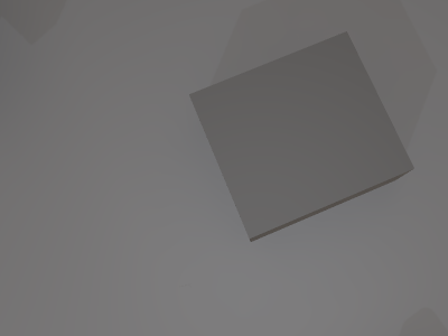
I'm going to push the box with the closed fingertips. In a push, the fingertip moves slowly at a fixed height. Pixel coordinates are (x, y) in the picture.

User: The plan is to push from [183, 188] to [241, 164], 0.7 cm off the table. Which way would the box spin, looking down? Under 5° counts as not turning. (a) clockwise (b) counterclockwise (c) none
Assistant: c
